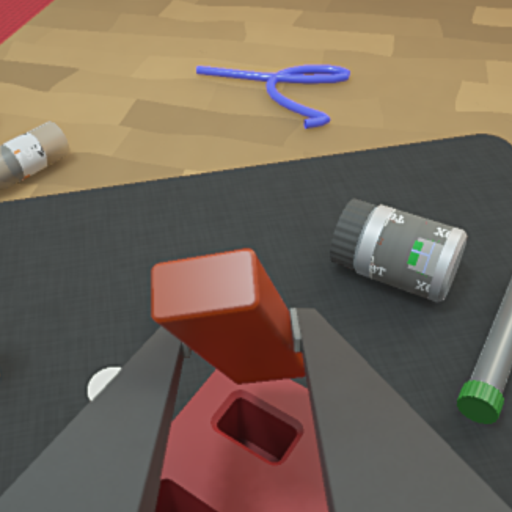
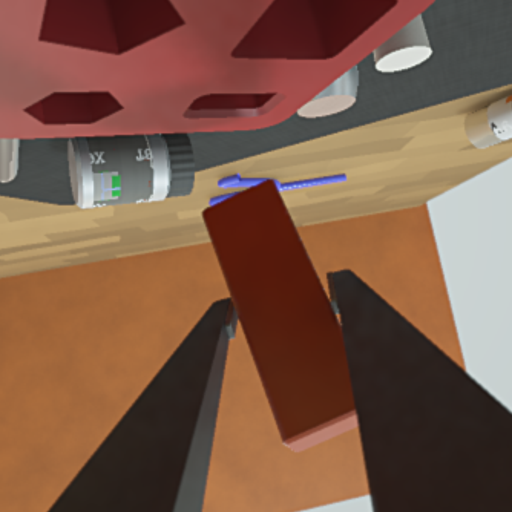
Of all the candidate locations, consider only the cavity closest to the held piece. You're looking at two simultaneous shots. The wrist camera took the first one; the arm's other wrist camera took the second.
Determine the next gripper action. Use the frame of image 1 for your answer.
Swing the held piece's rear end 12.2° right and 23.5° farther from the camera, pivoting on its leading end. Twist it 34.8° clockwise, as seen from its rear end. Shift the held piece 3.9 mm left and 6.4 mm closer to the camera. Then guide it straight in.
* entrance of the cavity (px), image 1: (256, 425)
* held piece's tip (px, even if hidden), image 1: (269, 359)
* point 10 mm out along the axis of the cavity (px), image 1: (256, 409)
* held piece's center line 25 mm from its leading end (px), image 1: (251, 339)
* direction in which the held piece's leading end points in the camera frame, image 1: [0.28, 0.40, 0.87]
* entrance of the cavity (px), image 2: (234, 106)
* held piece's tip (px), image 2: (241, 204)
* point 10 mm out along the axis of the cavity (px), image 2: (240, 137)
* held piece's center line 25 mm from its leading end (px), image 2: (269, 271)
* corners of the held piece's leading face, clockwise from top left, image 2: (201, 209), (270, 178), (279, 198), (215, 228)
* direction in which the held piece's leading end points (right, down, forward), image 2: [-0.33, -0.77, 0.54]
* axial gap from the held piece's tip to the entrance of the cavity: 28.9 mm
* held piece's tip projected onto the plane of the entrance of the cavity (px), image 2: (225, 115)
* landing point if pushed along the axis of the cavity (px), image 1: (268, 409)
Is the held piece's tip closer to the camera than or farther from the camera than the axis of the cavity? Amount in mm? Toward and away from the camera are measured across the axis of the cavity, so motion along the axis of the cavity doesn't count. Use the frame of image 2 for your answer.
6.7 mm farther
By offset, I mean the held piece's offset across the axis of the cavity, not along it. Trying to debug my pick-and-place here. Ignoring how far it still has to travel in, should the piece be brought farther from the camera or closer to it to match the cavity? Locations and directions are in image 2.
Closer
